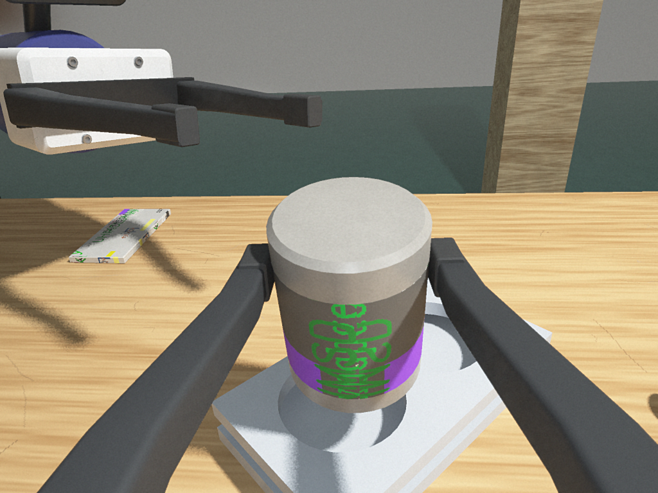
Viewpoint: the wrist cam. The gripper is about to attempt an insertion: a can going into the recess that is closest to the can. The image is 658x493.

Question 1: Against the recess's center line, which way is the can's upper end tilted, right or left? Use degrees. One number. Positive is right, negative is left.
-1

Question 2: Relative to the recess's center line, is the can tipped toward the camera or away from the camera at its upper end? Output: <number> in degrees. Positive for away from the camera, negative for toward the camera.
-8

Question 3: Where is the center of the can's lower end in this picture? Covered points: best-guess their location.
(354, 359)

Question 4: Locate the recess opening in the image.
(341, 397)

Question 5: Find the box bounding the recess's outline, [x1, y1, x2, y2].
[277, 354, 406, 451]

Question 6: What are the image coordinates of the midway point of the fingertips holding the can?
(350, 258)

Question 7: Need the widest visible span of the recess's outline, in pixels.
129 px

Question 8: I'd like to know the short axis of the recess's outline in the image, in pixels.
98 px

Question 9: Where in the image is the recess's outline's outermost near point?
(343, 452)

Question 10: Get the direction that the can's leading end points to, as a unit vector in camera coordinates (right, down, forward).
[0.06, 0.80, 0.60]

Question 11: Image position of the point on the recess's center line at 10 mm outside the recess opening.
(340, 378)

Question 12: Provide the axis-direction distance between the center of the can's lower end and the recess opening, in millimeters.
20.1 mm

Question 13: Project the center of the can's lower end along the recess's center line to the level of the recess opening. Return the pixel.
(355, 398)

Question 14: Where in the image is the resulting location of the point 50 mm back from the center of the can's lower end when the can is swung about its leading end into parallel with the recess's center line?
(351, 238)

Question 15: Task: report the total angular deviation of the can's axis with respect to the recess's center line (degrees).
8 degrees

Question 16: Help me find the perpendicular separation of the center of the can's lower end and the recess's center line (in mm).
5.4 mm
